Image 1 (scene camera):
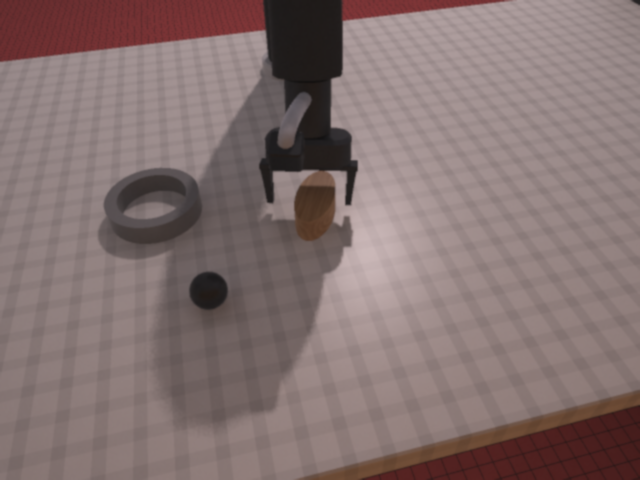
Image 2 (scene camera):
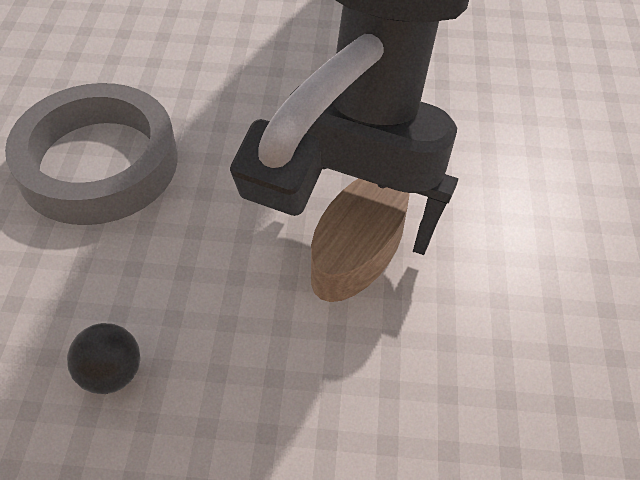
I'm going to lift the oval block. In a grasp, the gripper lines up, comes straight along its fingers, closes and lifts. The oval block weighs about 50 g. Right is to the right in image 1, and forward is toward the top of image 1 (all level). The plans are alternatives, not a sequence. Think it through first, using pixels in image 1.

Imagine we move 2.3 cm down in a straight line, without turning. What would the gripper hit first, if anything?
Path of the gripper's tip: (309, 202) to (310, 217)
Height above the table: 1.4 cm to -0.9 cm
After 1.3 cm, a finger hits the table at (274, 207).
Answer: The table

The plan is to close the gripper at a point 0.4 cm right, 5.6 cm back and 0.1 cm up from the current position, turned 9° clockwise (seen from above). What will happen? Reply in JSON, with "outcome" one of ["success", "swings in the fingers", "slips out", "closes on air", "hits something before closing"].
Open fingertips: (275, 231) and (350, 242)
Their height above the table: 1.4 cm
Way in: clear.
The fingers overlap it by 1.6 cm from their tips.
They meet a corner or a slope.
That's too steep for friction to hold.
Answer: {"outcome": "slips out"}
